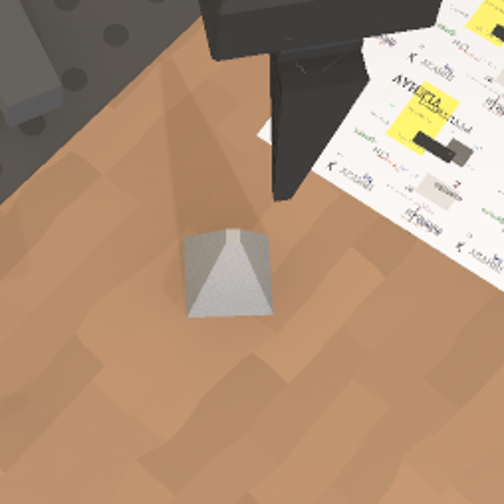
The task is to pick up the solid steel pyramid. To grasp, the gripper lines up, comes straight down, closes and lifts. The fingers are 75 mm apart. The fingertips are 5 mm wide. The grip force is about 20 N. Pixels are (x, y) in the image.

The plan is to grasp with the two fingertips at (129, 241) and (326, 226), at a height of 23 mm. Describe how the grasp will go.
It's held firmly, and lifts cleanly.
